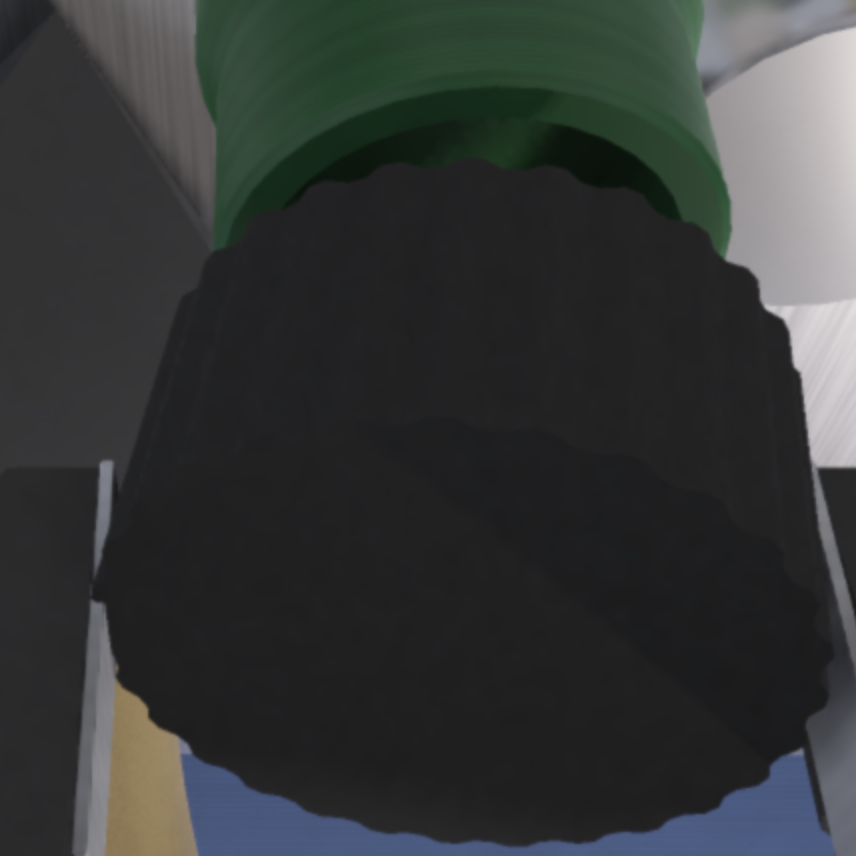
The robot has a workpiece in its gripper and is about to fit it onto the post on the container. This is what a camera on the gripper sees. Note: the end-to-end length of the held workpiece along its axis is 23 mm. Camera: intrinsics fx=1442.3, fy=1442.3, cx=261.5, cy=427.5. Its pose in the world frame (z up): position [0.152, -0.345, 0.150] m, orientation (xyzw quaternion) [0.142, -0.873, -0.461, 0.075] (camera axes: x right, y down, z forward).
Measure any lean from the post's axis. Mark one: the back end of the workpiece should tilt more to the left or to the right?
right

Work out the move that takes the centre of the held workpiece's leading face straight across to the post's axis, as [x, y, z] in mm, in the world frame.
[-1.0, -0.2, 0.0]

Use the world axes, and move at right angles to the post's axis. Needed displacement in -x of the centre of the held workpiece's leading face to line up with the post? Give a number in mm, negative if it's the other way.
+1.0

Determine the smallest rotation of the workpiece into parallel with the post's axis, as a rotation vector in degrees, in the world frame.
[-5, -12, 0]

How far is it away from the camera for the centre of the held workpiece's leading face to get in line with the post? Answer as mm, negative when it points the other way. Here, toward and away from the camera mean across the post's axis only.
+0.3

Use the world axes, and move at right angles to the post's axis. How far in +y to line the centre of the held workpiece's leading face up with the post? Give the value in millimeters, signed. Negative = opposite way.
-0.2

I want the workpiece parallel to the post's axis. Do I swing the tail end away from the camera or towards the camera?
Away

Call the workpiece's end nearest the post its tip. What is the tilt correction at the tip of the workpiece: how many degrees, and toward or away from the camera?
10° toward the camera

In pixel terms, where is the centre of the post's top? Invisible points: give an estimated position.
[468, 273]

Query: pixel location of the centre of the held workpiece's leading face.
[470, 414]

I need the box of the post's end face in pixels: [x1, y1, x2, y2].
[224, 87, 721, 413]

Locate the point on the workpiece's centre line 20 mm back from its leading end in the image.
[449, 628]

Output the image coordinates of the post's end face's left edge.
[227, 301]

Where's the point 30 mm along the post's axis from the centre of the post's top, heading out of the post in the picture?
[503, 601]

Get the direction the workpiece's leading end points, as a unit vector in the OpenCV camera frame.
[0.17, -0.72, 0.67]

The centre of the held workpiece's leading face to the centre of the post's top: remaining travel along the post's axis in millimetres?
14.1 mm

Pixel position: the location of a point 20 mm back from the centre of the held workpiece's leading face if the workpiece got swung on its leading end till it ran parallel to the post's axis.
[494, 654]

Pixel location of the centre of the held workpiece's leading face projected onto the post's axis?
[483, 415]

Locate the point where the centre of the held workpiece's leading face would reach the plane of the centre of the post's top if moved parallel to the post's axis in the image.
[456, 272]

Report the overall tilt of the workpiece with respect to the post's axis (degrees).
13°
